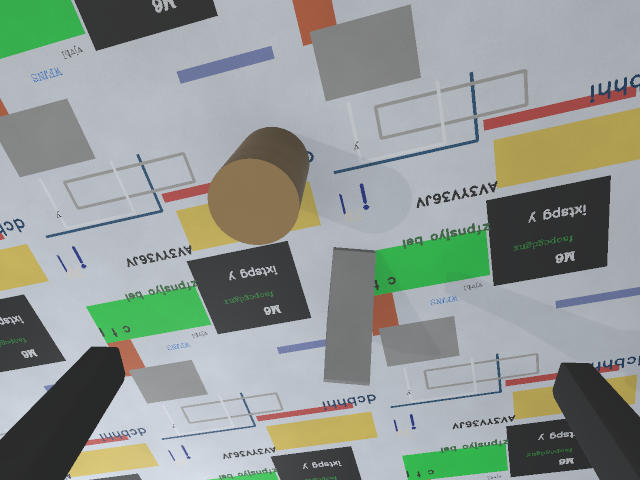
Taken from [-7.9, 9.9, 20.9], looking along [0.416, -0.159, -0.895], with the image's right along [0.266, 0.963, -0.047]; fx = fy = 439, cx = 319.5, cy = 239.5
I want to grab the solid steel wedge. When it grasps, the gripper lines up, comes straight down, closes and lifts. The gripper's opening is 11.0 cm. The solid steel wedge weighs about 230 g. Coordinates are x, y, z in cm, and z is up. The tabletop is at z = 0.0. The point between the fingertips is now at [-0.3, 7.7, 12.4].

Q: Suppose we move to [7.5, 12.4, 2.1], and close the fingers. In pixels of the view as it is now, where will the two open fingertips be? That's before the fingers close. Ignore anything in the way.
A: [357, 322] and [571, 329]

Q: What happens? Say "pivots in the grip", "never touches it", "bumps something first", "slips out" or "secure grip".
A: bumps something first

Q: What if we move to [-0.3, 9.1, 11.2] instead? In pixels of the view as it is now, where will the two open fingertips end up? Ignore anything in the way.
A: [186, 322] and [590, 335]

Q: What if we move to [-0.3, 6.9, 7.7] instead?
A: [160, 274] and [471, 283]

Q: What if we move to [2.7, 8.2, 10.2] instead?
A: [204, 382] and [545, 394]

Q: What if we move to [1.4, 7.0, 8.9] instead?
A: [168, 333] and [489, 343]

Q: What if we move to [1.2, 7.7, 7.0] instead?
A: [203, 293] and [495, 301]

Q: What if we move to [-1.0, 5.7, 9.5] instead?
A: [96, 293] and [446, 303]

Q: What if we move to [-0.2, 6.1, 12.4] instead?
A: [69, 373] and [490, 389]

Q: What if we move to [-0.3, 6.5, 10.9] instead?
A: [107, 334] and [488, 346]
